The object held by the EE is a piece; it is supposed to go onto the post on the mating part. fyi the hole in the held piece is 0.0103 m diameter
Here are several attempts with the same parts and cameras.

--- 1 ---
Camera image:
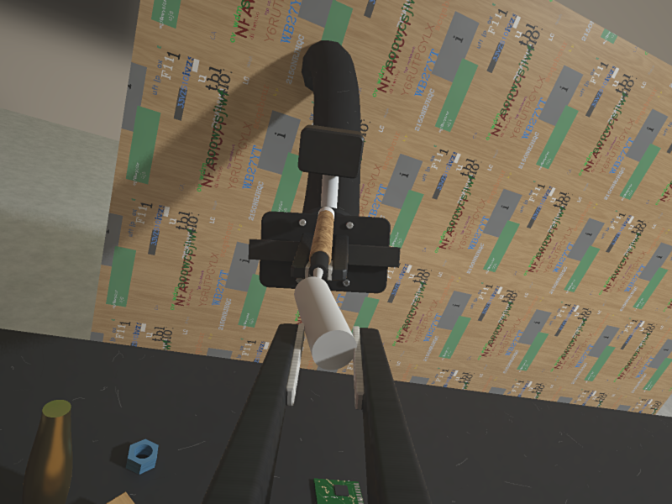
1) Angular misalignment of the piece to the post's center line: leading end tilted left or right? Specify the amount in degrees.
left, 14°
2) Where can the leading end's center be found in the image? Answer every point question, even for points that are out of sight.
(311, 292)
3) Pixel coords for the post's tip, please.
(316, 281)

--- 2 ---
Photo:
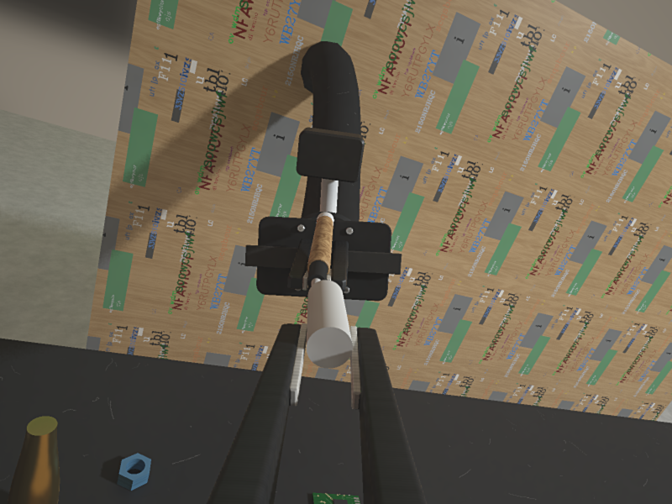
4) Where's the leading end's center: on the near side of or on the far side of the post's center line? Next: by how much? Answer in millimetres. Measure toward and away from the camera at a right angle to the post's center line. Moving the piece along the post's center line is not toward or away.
0 mm
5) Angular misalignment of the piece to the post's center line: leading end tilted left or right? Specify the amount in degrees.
left, 4°
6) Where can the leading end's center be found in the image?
(325, 296)
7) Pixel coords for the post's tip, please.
(314, 293)

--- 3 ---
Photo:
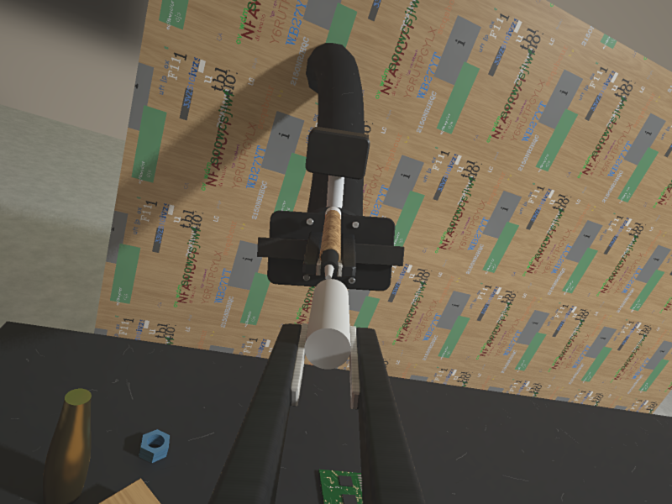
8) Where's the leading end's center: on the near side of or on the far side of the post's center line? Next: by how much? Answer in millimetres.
near side, 1 mm
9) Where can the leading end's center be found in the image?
(330, 295)
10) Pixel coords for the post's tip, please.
(328, 277)

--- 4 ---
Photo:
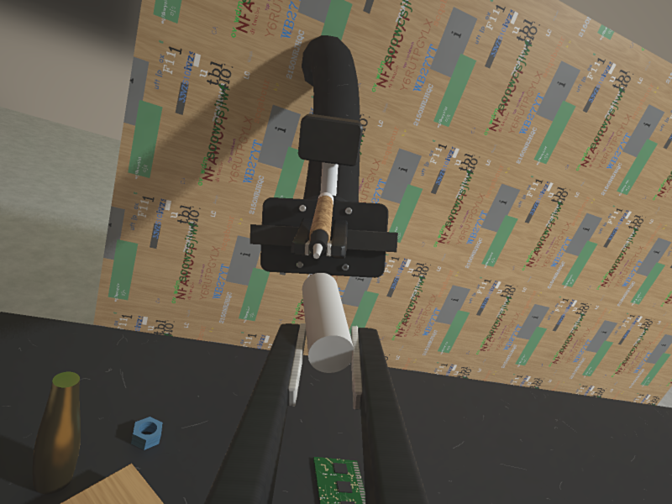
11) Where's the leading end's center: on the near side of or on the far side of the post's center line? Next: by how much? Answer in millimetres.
far side, 6 mm
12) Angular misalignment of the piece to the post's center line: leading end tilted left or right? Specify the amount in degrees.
left, 8°
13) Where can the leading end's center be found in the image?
(319, 288)
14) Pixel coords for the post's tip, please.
(316, 255)

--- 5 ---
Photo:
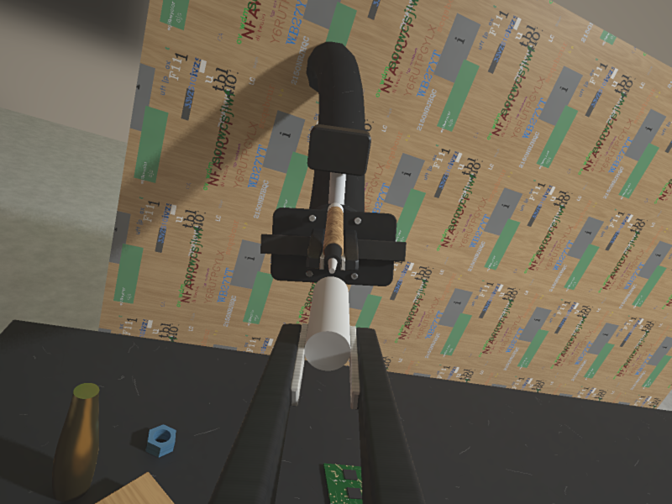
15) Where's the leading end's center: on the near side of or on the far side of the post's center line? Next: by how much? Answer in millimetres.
0 mm
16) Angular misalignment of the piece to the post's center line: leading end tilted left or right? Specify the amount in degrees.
0°
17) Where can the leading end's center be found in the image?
(330, 292)
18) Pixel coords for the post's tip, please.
(332, 270)
